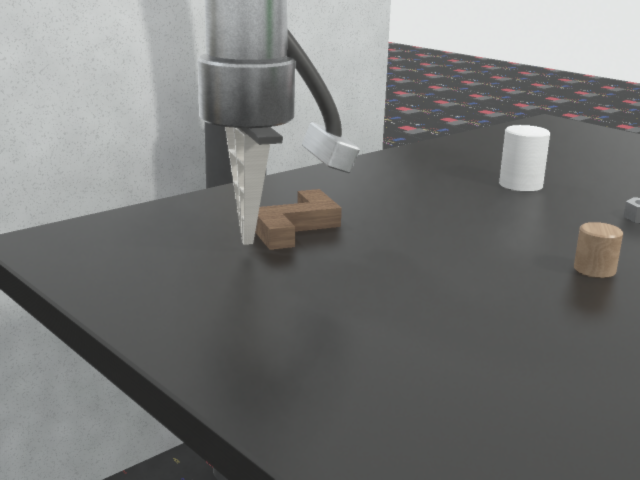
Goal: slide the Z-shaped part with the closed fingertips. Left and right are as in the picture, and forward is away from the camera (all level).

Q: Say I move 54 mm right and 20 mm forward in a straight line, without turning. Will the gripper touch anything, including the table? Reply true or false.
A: true
